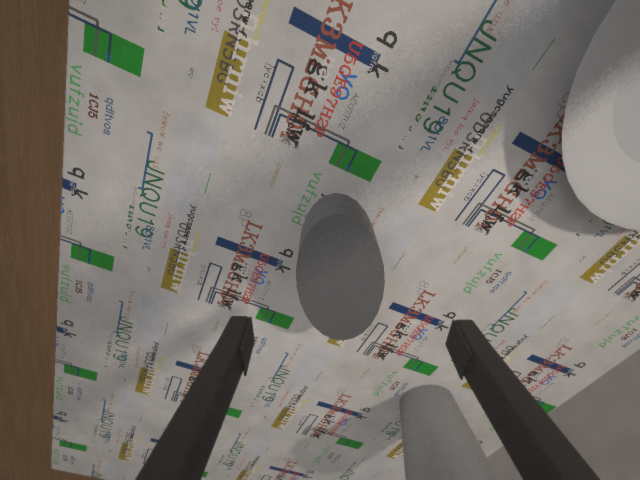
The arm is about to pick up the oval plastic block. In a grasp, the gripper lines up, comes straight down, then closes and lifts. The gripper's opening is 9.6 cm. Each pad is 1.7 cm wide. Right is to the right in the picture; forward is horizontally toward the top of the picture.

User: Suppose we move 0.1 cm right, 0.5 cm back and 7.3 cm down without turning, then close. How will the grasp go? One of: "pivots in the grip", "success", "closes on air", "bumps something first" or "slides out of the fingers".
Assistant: closes on air
